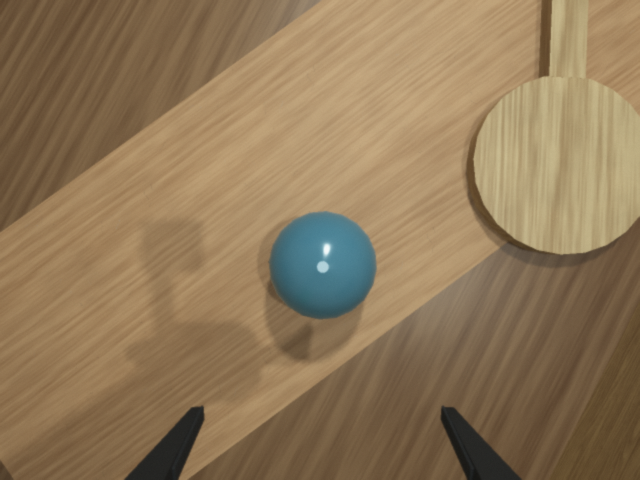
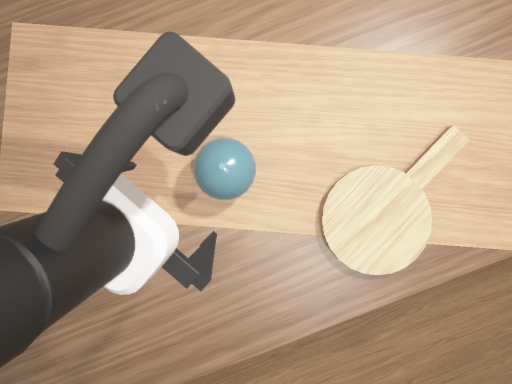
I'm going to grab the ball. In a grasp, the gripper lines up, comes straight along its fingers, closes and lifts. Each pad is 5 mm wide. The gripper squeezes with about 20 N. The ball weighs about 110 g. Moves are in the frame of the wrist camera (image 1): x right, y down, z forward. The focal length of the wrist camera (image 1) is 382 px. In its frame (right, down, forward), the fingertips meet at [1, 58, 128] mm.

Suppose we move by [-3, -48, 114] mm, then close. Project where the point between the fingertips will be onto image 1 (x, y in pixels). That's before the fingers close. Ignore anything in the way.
[316, 255]

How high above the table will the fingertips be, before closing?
43 mm

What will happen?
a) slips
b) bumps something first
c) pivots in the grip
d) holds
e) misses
d

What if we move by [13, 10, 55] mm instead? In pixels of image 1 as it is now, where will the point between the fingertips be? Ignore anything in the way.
[348, 382]

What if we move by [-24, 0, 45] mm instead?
[269, 366]

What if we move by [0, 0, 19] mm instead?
[322, 391]

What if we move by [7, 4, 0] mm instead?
[342, 423]

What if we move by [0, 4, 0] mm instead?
[322, 422]

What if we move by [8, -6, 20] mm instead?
[343, 373]
